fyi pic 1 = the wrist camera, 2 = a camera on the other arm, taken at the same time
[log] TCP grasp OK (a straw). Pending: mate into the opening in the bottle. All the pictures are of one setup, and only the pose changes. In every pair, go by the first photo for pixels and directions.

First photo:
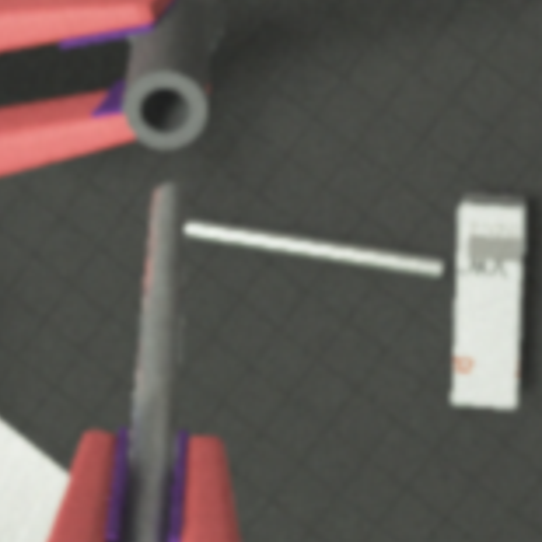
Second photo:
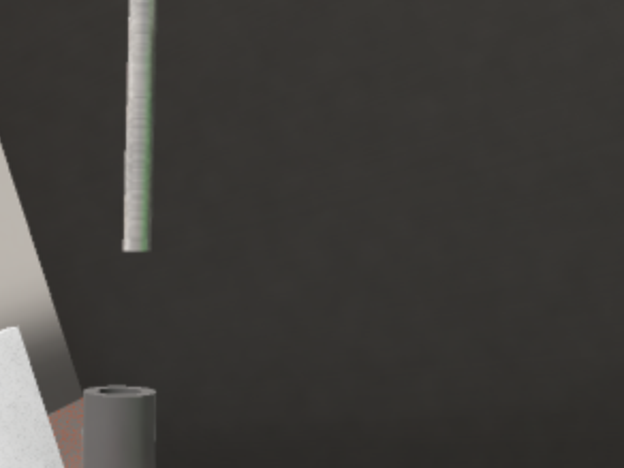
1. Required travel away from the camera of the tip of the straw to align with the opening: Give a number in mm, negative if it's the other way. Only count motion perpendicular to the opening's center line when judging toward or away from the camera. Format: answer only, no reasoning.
-1.7
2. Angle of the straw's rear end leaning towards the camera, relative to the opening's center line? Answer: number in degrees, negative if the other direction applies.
0
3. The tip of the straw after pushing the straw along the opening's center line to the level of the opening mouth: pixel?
[177, 122]
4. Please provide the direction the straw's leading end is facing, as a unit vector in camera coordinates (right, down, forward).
[0.00, -0.34, 0.94]

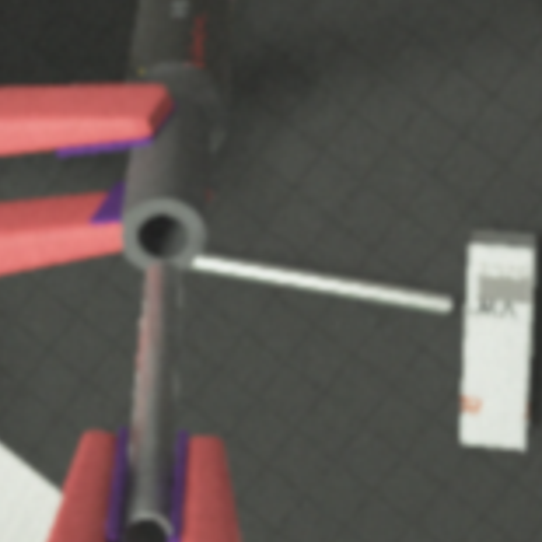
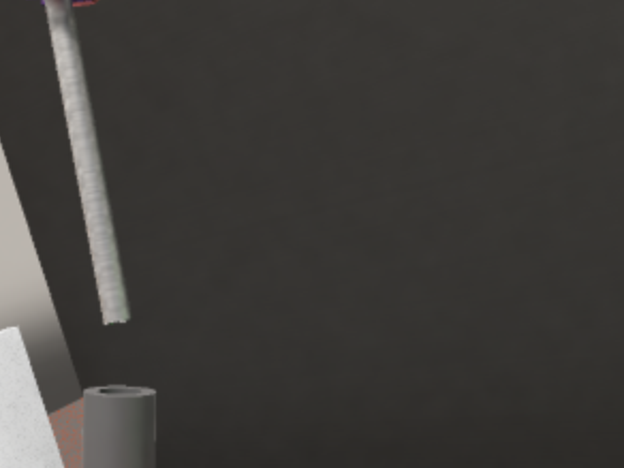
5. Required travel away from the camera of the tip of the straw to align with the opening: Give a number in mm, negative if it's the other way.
1.0
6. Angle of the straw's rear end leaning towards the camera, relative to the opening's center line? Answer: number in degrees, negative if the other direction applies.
14
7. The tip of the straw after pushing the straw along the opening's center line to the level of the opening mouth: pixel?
[168, 231]
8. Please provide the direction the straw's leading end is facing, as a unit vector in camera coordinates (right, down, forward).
[-0.02, -0.15, 0.99]
